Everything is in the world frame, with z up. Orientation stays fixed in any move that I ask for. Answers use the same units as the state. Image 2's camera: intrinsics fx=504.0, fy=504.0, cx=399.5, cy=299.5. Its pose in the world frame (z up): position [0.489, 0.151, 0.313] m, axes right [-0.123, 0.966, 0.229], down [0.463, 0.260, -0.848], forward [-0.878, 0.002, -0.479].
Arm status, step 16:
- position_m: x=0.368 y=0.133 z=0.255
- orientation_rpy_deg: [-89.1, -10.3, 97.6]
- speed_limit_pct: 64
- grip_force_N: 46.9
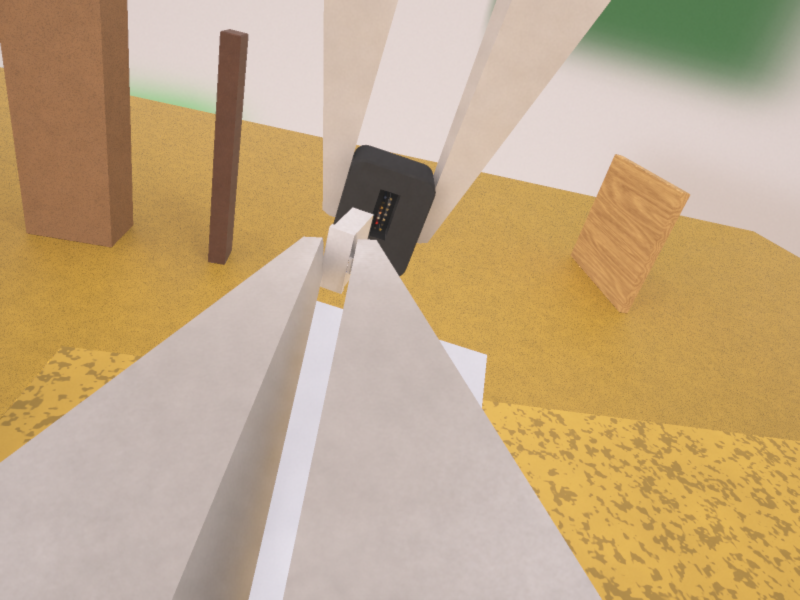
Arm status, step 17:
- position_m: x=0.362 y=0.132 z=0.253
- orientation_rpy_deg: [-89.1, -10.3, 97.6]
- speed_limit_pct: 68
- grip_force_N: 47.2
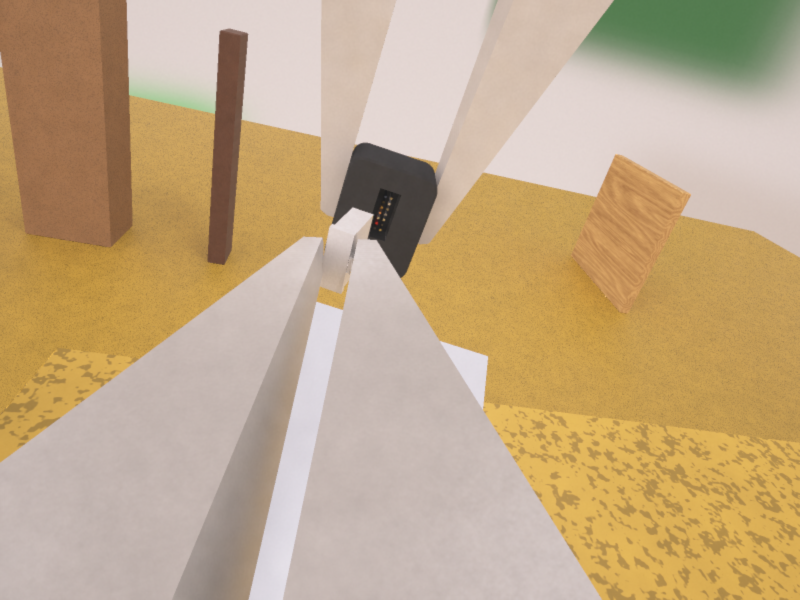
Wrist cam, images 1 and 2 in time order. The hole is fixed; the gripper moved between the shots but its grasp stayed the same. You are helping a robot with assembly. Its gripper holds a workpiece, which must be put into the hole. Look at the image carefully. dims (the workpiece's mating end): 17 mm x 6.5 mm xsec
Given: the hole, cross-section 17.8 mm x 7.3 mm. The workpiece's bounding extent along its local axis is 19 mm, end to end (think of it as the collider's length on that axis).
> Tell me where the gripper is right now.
x=0.362 y=0.132 z=0.253
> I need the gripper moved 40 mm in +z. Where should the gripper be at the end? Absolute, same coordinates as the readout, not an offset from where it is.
x=0.362 y=0.132 z=0.293
